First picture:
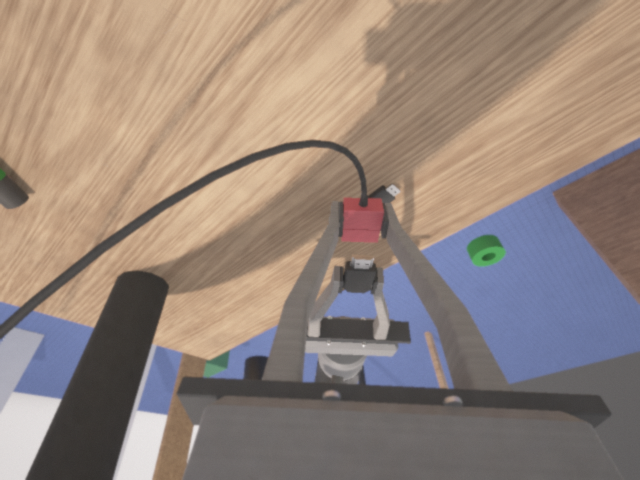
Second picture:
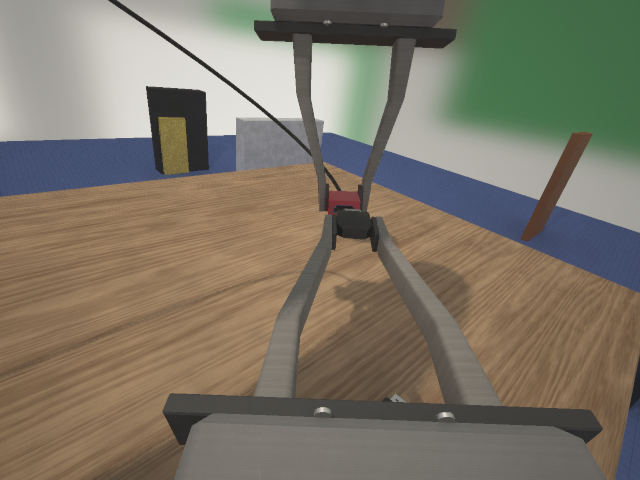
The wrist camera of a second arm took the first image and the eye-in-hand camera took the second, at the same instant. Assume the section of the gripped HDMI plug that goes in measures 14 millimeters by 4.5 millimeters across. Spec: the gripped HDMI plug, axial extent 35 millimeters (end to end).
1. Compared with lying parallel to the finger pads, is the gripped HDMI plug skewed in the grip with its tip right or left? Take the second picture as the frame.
Right
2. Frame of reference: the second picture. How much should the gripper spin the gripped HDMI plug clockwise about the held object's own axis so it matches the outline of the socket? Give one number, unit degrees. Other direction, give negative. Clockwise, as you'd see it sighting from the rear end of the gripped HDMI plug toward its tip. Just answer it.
-1
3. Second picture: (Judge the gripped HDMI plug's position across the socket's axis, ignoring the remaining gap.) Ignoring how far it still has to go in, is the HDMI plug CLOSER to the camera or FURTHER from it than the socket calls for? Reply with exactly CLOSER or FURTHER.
CLOSER
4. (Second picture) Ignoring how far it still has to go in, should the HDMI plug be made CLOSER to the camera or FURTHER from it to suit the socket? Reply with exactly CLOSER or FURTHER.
FURTHER
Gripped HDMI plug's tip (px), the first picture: (363, 257)
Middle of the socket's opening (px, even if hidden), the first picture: (359, 234)
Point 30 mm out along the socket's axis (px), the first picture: (354, 266)
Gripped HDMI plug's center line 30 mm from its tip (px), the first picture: (356, 285)
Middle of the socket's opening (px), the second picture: (344, 209)
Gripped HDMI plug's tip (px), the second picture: (352, 212)
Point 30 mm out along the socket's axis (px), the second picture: (346, 225)
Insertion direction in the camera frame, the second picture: [0.01, -0.43, 0.90]
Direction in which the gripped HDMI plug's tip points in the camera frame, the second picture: [0.05, -0.42, 0.90]
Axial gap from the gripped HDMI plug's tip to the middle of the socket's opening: 16 mm
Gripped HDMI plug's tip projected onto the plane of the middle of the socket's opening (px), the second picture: (350, 204)
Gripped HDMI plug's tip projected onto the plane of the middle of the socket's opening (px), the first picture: (366, 239)
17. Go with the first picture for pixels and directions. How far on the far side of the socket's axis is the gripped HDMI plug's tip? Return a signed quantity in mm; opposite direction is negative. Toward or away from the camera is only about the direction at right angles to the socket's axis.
-3
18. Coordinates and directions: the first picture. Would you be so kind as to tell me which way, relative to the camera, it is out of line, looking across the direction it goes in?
Toward the camera
